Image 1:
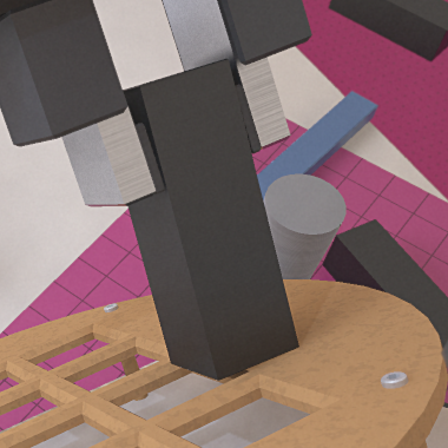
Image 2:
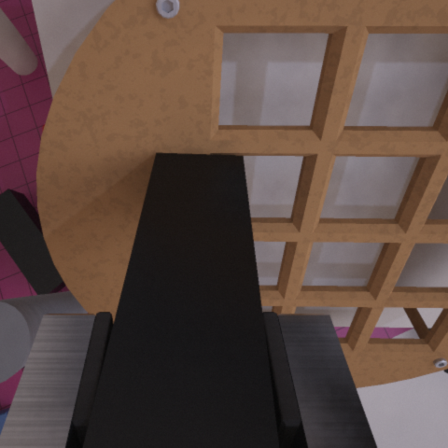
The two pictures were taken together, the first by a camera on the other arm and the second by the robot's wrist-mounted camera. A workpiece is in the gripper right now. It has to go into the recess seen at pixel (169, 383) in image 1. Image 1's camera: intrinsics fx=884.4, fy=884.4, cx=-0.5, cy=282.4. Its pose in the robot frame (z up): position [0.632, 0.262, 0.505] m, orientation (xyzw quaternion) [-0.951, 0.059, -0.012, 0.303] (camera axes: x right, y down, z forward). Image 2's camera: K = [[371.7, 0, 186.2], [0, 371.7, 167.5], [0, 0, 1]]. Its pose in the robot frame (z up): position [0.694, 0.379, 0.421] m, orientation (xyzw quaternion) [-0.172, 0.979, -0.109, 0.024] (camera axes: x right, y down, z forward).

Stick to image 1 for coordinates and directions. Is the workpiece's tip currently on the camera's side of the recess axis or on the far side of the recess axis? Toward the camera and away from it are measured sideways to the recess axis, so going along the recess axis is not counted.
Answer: Far side
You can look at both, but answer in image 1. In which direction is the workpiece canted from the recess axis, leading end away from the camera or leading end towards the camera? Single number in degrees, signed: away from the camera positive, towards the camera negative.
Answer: -1
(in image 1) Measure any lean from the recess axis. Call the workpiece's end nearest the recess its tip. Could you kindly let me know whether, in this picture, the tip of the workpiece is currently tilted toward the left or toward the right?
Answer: The tip is tilted toward the left.
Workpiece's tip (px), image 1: (233, 356)
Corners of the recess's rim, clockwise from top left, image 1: (106, 393), (186, 356), (237, 373), (149, 414)
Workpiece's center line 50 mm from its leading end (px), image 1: (179, 152)
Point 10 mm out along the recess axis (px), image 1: (156, 345)
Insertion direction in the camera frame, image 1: [0.33, 0.93, 0.18]
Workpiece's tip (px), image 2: (198, 188)
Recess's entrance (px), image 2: (258, 195)
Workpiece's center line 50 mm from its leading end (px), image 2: (187, 379)
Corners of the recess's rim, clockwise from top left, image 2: (217, 159), (308, 160), (293, 227), (213, 227)
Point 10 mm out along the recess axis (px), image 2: (263, 220)
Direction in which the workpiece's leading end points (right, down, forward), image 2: [0.06, -0.56, 0.83]
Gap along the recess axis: 1 mm
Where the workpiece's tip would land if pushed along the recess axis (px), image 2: (198, 186)
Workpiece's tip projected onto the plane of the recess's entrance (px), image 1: (233, 359)
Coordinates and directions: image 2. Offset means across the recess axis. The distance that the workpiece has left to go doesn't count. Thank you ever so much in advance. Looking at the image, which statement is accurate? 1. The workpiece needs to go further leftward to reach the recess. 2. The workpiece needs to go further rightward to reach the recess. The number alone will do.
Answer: 2
